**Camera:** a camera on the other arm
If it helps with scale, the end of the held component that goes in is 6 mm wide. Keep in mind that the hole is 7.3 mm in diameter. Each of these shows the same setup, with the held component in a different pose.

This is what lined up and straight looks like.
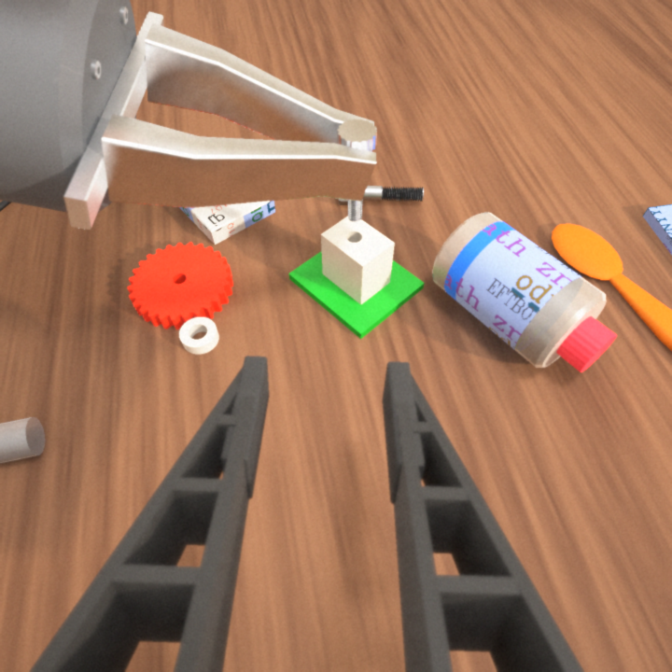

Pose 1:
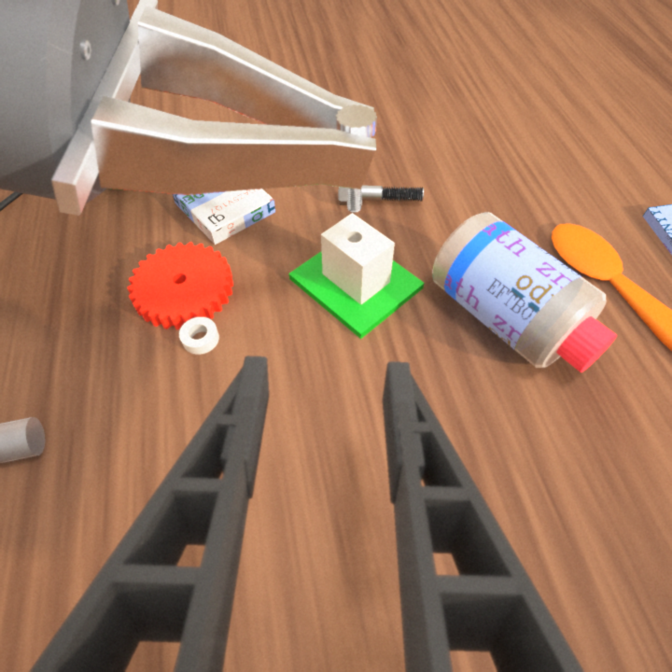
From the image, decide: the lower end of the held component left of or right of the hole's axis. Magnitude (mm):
0 mm
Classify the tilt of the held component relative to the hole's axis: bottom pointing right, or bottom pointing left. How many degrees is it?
0°
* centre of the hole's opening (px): (354, 236)
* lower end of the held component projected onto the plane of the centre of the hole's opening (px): (353, 237)
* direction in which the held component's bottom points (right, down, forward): [0.01, 0.56, 0.83]

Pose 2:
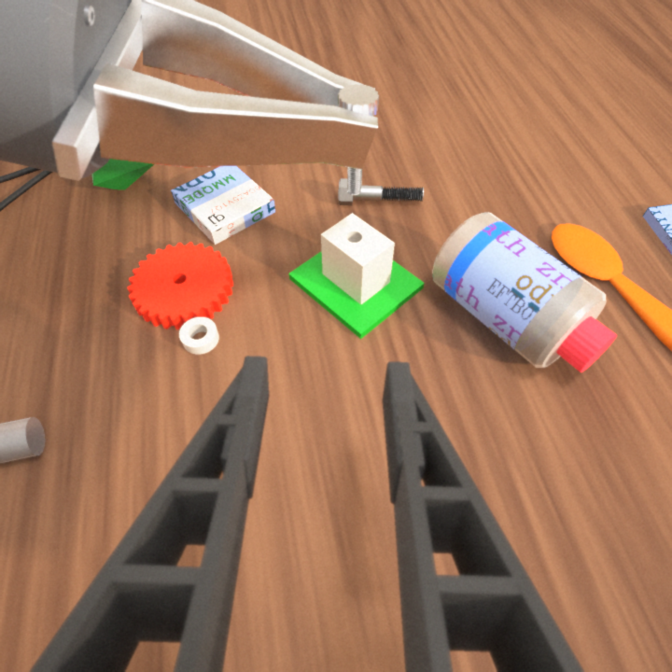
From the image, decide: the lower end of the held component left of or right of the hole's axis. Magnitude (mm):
left, 1 mm
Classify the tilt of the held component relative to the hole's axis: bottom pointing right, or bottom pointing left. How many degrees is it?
left, 1°
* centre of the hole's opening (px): (354, 236)
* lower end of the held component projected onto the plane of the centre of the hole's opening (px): (353, 228)
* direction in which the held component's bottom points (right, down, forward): [-0.01, 0.58, 0.81]

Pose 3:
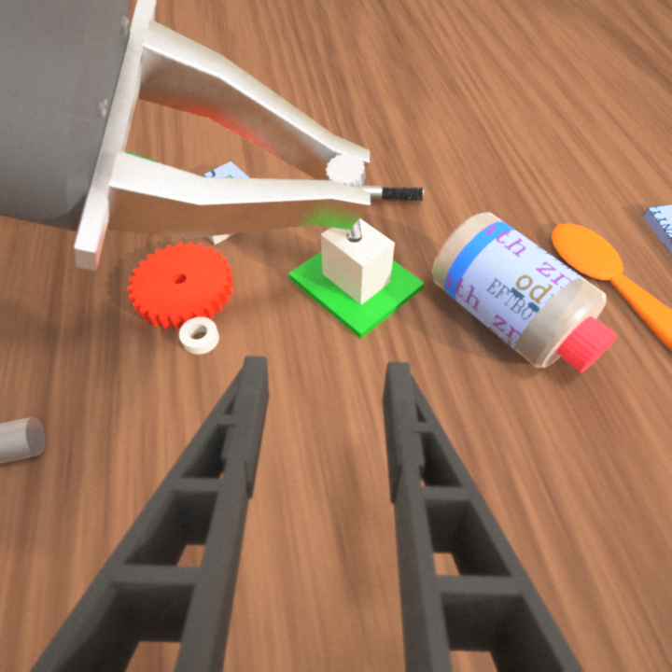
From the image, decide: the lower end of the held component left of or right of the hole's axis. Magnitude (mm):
0 mm
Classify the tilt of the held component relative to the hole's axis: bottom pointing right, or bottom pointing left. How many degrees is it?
right, 6°
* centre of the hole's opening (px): (354, 236)
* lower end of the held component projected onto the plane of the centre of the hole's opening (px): (355, 234)
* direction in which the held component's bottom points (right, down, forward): [0.12, 0.40, 0.91]

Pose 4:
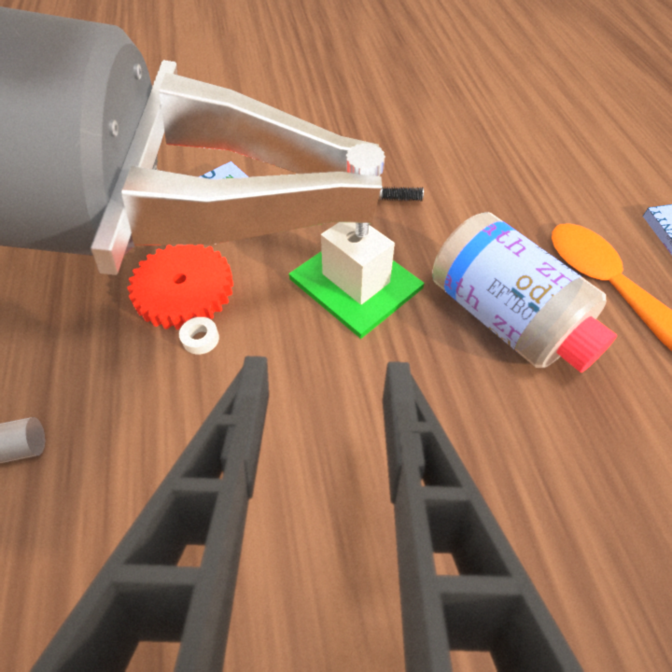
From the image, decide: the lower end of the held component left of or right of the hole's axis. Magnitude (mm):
right, 3 mm
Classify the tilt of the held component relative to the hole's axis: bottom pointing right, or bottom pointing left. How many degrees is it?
0°
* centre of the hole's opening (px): (354, 236)
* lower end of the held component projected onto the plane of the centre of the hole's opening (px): (361, 236)
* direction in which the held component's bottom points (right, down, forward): [0.01, 0.51, 0.86]
